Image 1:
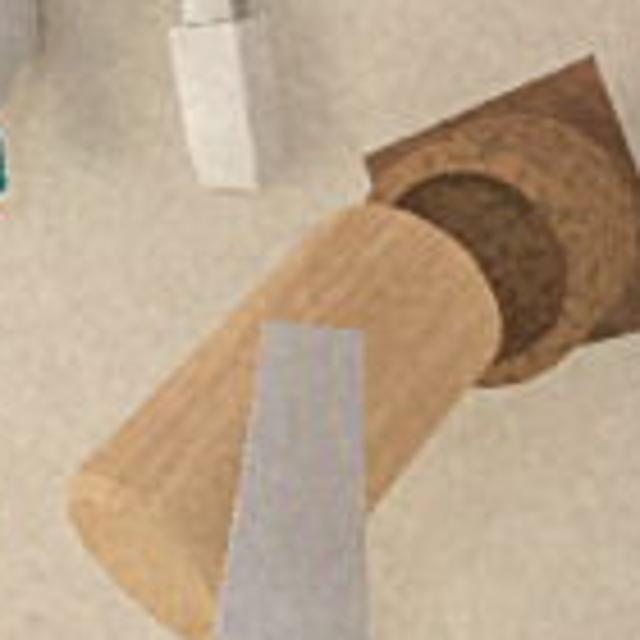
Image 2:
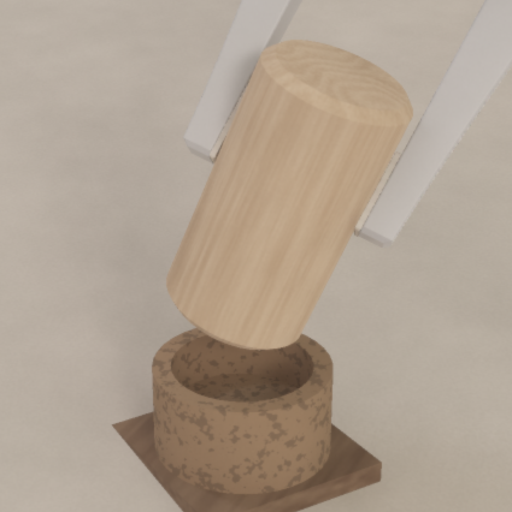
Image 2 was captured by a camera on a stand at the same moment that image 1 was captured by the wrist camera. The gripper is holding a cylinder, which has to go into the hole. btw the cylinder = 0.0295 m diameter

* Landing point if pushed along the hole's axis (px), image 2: (231, 369)
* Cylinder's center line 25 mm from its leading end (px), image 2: (278, 209)
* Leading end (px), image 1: (410, 284)
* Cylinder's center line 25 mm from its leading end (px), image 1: (304, 404)
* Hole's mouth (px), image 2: (241, 364)
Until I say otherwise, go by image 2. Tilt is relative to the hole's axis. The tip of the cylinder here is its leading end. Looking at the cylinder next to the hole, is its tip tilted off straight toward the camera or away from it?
Its tip is tilted off away from the camera.
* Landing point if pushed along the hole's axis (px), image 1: (454, 253)
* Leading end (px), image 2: (231, 309)
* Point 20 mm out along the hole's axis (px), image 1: (404, 317)
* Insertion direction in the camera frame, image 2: [0.07, 0.89, 0.46]
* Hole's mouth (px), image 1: (465, 270)
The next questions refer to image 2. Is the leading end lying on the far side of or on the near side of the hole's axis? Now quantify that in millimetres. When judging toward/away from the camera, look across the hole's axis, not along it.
Near side, 2.2 mm
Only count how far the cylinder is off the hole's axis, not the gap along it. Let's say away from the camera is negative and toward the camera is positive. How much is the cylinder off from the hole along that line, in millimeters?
+2.2 mm
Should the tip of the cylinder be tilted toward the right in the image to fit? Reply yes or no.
yes
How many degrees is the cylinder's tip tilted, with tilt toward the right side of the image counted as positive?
-21°
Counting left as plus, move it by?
-2.1 mm
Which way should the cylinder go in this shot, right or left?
It should go right.
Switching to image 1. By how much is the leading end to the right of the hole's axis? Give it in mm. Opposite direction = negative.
-2.1
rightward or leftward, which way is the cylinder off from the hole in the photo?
leftward
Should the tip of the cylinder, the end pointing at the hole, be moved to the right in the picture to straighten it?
No
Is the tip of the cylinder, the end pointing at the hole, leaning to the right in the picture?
Yes
